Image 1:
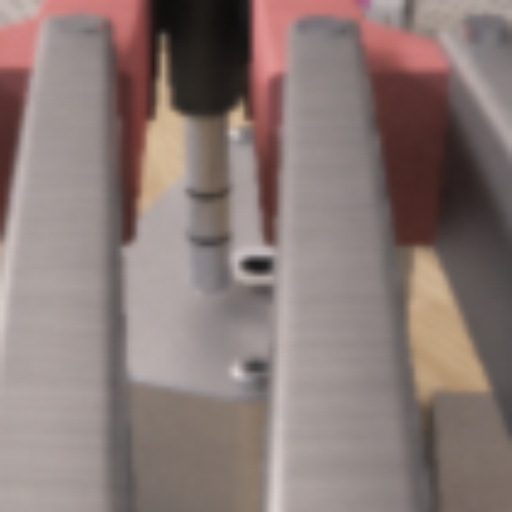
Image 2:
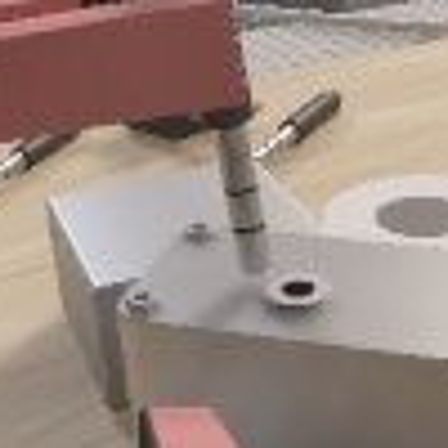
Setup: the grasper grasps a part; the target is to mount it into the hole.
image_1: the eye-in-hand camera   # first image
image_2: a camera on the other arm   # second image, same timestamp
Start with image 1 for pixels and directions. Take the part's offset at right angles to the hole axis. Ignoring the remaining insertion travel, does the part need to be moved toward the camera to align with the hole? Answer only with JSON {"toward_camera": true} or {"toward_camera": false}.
{"toward_camera": false}
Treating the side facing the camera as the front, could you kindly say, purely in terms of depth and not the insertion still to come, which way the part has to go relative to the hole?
Toward the back
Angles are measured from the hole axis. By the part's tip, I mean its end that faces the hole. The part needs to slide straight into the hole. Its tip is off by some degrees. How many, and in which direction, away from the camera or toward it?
6 degrees, away from the camera.
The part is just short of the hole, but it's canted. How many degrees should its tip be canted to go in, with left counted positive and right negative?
+2°
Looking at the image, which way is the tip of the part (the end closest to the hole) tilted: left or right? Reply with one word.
right
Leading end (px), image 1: [211, 285]
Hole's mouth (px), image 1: [261, 265]
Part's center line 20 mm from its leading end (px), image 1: [207, 166]
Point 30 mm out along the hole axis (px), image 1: [266, 78]
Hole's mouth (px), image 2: [298, 289]
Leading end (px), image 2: [256, 270]
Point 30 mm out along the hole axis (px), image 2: [289, 133]
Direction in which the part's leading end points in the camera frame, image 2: [0.24, 0.86, 0.46]
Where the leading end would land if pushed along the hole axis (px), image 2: [257, 272]
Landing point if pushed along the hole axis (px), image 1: [211, 287]
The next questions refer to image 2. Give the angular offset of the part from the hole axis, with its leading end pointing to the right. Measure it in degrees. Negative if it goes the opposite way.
+6
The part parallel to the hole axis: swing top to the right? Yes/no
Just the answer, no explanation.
Yes
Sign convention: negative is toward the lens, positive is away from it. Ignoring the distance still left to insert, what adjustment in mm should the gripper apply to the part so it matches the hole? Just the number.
-7.3
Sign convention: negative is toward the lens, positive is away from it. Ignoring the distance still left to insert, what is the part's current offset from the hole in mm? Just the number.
7.3
